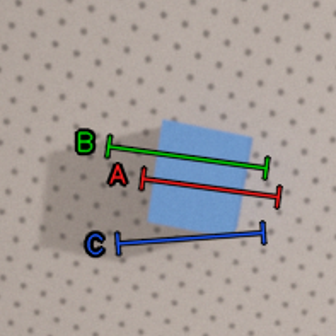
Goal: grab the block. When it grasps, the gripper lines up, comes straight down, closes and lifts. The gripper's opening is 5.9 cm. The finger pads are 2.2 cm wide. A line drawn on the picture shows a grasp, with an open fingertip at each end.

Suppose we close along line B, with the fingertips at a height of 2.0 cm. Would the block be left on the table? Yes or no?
No
